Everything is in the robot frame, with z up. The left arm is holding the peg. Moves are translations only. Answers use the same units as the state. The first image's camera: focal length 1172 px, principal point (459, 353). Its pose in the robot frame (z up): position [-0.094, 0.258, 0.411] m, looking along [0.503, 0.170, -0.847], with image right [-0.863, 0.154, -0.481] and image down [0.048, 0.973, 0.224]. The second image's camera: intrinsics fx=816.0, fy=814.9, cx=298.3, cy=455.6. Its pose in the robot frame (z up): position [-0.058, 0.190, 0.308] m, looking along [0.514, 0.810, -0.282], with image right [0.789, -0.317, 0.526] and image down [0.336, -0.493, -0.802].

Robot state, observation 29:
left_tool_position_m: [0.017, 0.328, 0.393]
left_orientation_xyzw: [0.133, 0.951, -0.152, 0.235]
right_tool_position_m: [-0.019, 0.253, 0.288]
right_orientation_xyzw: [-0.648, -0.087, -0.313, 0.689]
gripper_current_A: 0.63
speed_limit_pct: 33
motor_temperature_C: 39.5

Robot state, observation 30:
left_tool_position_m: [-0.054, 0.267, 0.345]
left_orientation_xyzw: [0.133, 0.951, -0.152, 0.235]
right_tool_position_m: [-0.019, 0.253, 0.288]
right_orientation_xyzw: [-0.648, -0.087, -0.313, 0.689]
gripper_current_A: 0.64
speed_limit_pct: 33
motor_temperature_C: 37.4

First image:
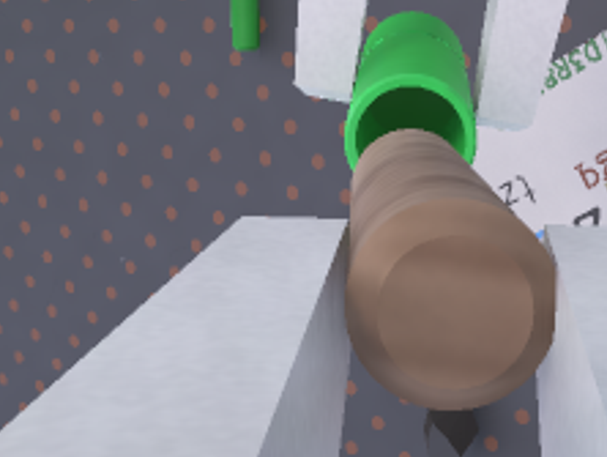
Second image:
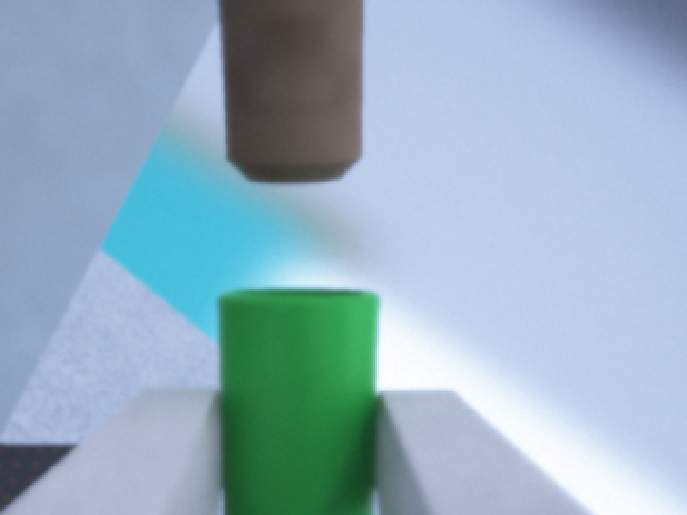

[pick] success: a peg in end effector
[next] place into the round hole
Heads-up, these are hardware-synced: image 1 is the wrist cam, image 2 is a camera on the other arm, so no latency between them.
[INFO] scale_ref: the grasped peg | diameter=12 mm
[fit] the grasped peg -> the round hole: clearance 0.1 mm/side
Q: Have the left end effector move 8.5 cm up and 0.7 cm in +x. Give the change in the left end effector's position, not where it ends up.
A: [0.007, 0.000, 0.085]

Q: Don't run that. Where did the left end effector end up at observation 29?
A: [0.017, 0.328, 0.393]

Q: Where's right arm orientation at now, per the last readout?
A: [-0.648, -0.087, -0.313, 0.689]
